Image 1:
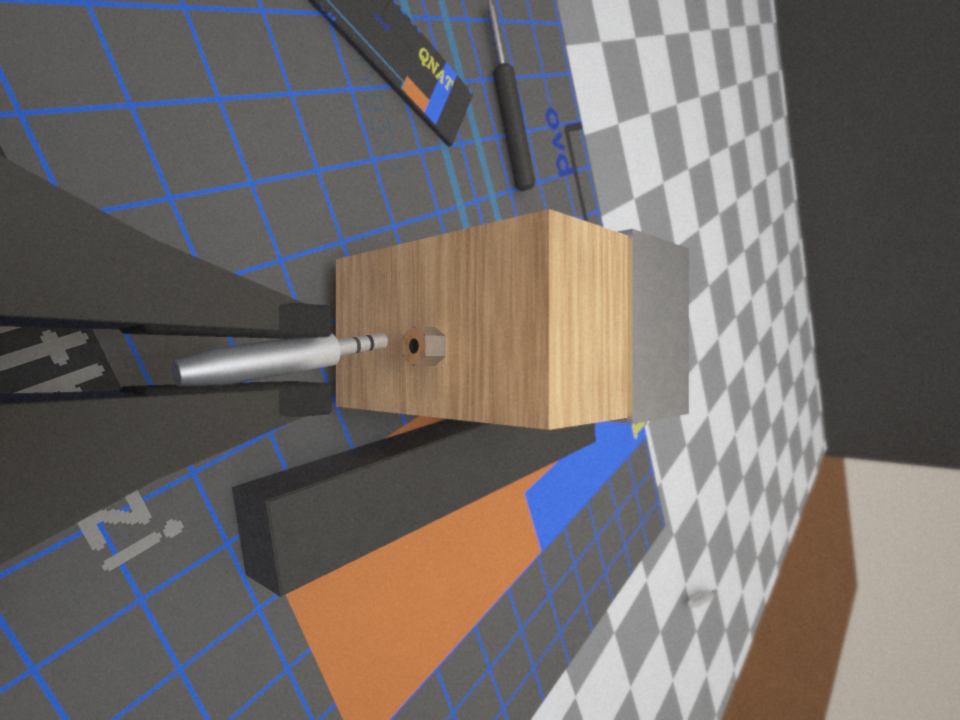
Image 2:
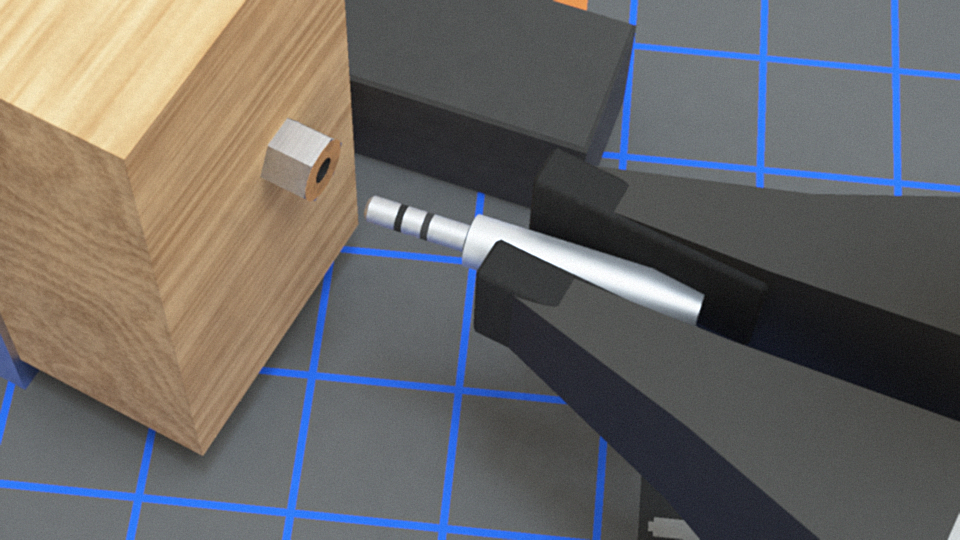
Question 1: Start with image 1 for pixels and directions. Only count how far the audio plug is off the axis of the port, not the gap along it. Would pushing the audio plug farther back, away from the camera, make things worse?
Yes
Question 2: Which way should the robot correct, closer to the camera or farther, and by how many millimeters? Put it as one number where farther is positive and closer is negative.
-2 mm
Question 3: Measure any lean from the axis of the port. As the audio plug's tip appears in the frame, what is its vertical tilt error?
Tip tilted up
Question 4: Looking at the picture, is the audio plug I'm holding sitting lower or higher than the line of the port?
higher
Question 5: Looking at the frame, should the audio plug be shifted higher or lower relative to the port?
Lower
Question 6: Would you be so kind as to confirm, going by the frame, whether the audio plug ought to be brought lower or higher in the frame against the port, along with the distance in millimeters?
Lower, 1 mm
